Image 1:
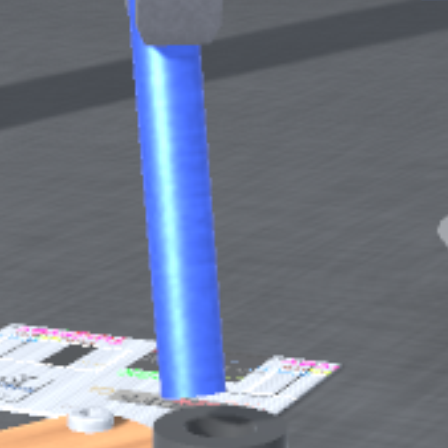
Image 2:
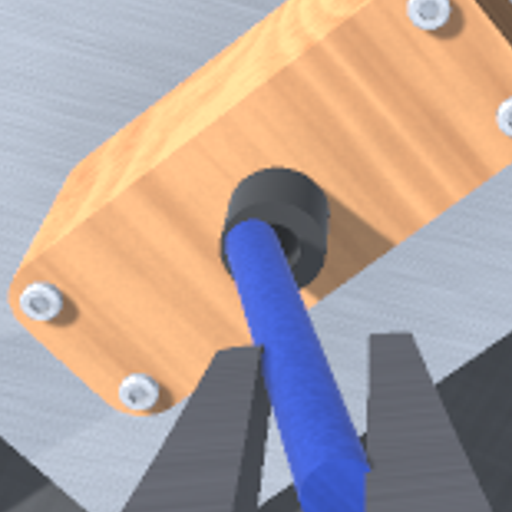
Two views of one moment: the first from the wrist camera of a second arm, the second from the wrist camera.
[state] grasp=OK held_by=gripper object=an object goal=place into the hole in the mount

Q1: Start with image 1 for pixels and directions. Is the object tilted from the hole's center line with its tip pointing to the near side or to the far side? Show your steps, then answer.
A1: If it were straight, the object would be seen about 72° from end-on
It's seen about 84° from end-on
Its back end leans 84 - 72 = 12° to the far side, so its tip points to the near side
Answer: Near side
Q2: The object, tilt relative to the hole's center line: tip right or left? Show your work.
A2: Tip at [193, 393]
30 mm back along its center line: [170, 103]
If it were straight, that would be at [202, 105]
The difference has a component of 33.2 px left
At about 9.95 px/mm, that's 33.2 / 9.95 = 3.3 mm
Its back end leans asin(3.3 / 30) = 6° that way, so its tip points right
Answer: Right
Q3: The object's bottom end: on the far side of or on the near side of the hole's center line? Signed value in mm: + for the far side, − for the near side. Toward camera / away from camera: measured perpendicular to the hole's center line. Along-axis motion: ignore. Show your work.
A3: Image 1: tip at [193, 393], hole at [220, 425]
Image 2: tip at [251, 244], hole at [273, 249]
Let g be the gap along the axis, d the offset away from image 1's camera, and s the offset to the right in image 1
s ≈ -3.0 mm
In image 1 it looks 3.4 mm out along the axis: 0.95 g + 0.32 d = 3.4
In image 2 it looks -2.9 mm across the axis (right is positive): 0.99 d + 0.16 s = -2.9
Solving: g = 4.4 mm, d = -2.4 mm
Answer: -2.4
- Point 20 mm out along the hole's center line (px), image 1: [227, 242]
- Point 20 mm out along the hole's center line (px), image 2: [260, 323]
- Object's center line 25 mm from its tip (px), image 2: [277, 318]
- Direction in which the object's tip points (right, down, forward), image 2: [-0.30, -0.29, 0.91]
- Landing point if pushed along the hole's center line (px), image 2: [254, 229]
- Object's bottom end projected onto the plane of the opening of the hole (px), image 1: [192, 432]
